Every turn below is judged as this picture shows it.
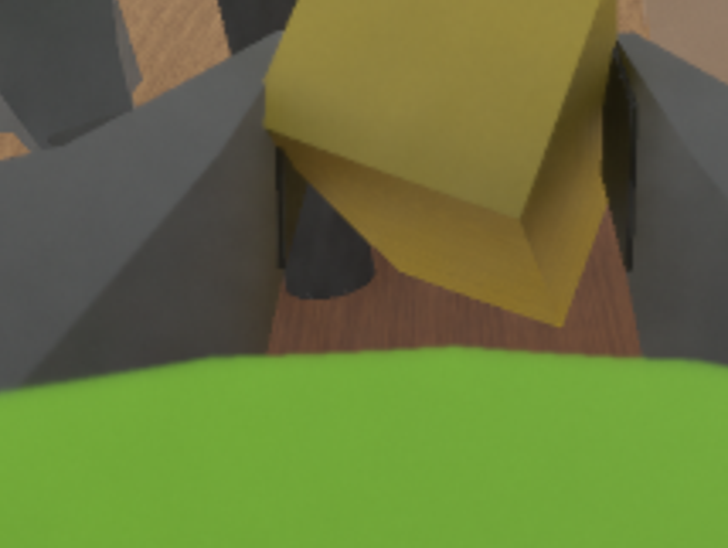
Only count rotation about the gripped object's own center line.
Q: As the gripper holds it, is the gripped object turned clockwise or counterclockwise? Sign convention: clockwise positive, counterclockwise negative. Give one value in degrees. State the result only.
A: +20
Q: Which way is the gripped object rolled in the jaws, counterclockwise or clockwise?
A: Clockwise
